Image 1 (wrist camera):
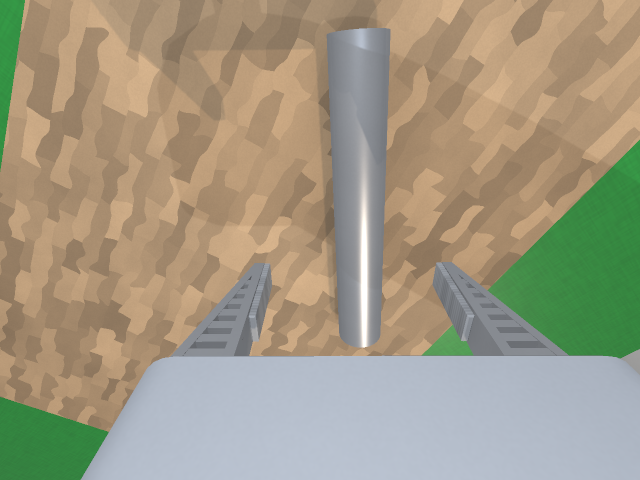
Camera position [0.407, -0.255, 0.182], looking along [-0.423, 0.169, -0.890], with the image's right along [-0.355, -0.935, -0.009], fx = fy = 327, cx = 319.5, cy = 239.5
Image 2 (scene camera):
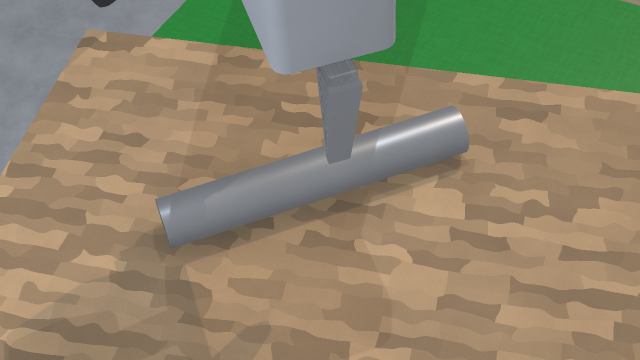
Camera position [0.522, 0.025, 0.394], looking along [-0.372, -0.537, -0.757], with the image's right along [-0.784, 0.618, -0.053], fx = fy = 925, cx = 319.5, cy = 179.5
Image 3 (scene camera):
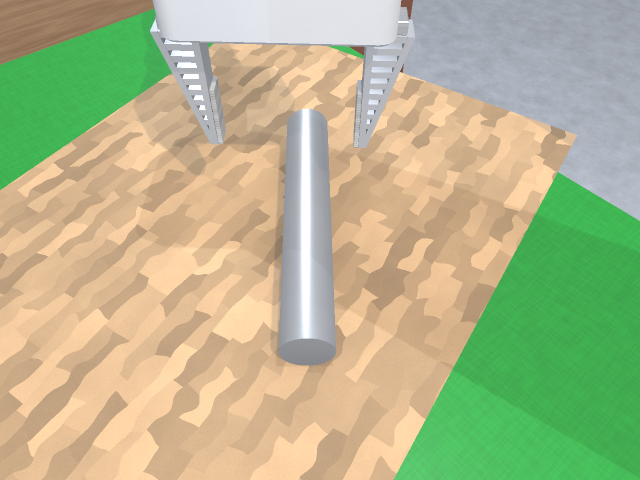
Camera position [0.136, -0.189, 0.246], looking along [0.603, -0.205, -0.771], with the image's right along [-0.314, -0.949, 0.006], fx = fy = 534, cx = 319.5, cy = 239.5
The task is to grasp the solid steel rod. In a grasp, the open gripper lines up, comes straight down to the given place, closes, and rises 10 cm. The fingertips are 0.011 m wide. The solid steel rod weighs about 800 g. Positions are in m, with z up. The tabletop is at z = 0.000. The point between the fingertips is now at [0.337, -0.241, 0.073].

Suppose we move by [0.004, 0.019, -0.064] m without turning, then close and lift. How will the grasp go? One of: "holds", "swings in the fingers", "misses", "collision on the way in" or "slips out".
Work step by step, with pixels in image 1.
Open fingertips: [254, 216] and [365, 215]
Their height above the table: 0.009 m
Way in: a finger hits the solid steel rod at [370, 236].
Answer: collision on the way in

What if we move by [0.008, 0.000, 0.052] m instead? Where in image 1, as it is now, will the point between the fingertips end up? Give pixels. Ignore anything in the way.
[358, 365]

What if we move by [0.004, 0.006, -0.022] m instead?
[332, 244]

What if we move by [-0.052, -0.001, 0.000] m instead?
[390, 362]

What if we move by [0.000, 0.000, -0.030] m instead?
[347, 239]
